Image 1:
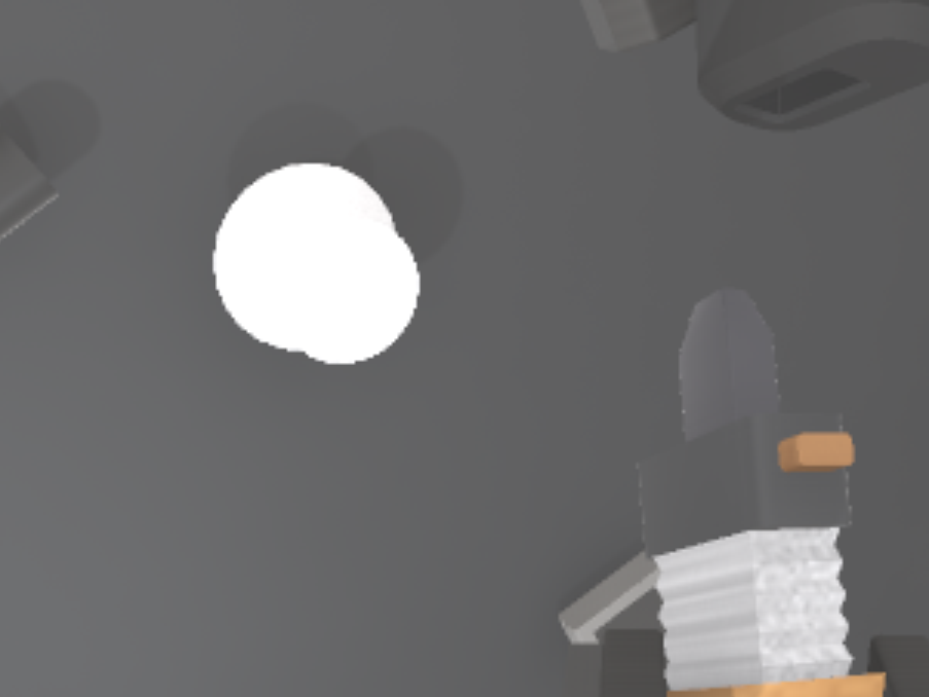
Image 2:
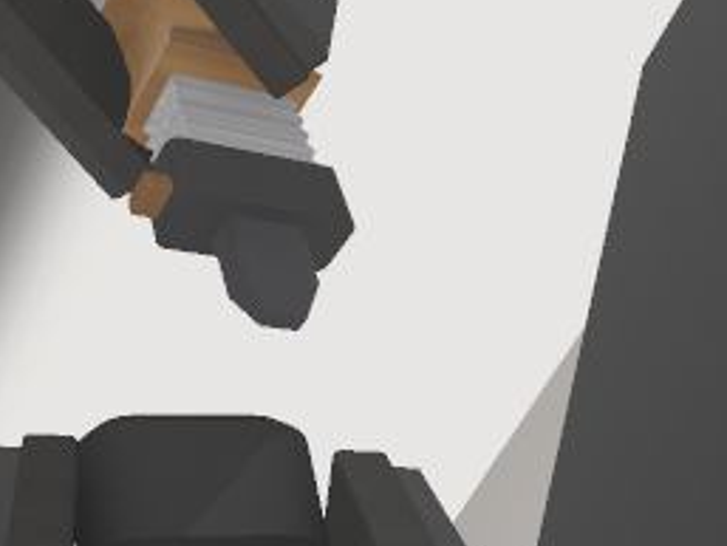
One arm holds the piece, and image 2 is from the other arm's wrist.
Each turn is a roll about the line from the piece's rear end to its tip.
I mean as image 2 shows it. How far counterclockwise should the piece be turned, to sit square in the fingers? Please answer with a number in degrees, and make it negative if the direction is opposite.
-25
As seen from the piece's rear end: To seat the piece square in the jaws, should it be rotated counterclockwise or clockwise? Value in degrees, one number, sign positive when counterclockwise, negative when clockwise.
25
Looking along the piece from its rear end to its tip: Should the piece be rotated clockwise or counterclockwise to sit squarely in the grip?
Counterclockwise
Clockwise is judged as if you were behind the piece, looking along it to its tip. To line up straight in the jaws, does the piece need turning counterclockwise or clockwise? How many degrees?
25° counterclockwise
